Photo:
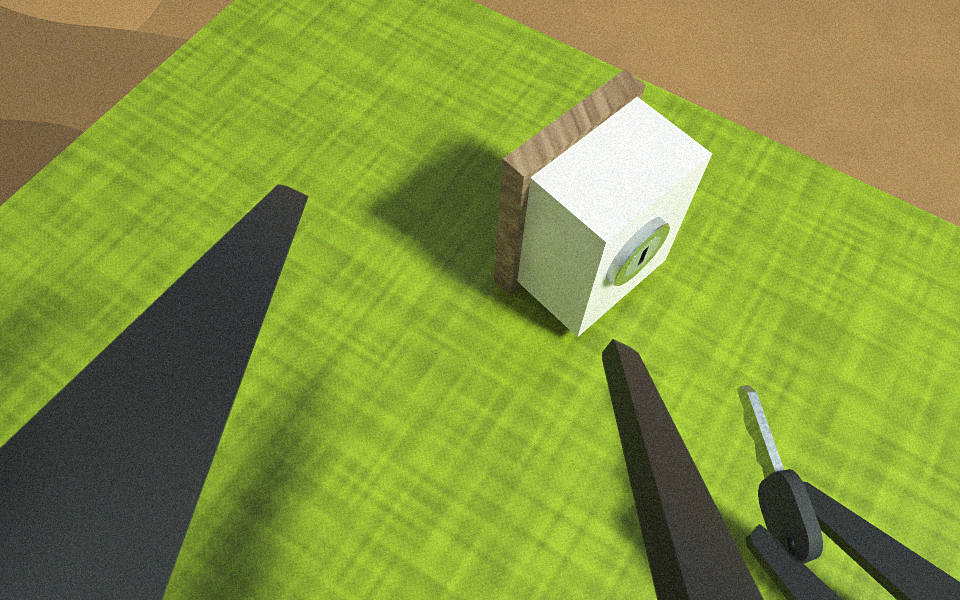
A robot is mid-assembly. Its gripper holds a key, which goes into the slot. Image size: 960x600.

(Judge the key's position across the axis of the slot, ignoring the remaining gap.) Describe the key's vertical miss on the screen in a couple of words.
Too far down
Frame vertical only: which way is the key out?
Toward the bottom
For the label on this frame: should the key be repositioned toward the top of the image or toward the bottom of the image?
Top
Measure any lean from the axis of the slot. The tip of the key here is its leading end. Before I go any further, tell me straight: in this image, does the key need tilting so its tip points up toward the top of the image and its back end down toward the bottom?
No
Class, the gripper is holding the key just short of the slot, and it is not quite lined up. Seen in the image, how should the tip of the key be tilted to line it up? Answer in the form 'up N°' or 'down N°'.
down 28°
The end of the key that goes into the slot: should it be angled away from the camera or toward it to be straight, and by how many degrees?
Toward the camera, 17°
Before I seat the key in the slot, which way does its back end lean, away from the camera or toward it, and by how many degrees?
Toward the camera, by 17 degrees.
